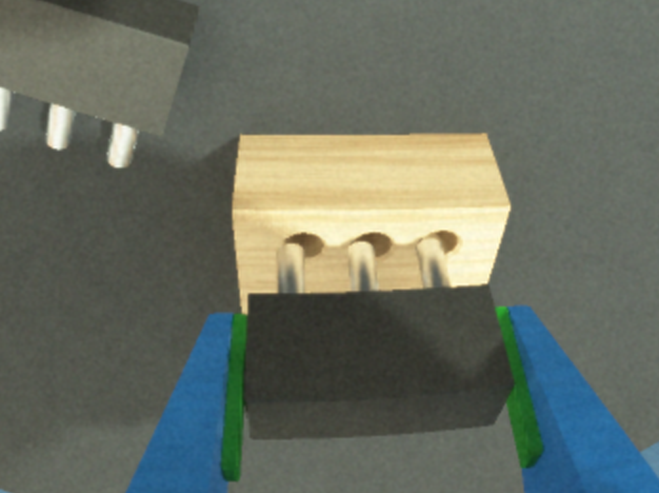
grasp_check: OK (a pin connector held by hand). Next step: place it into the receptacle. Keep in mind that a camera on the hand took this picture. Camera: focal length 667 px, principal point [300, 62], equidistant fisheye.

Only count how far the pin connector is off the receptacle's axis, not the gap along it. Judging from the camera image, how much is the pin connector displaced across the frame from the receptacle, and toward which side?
2.1 mm toward the left
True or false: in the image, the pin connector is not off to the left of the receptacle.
False
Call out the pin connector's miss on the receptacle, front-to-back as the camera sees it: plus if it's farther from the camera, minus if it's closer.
-1.4 mm
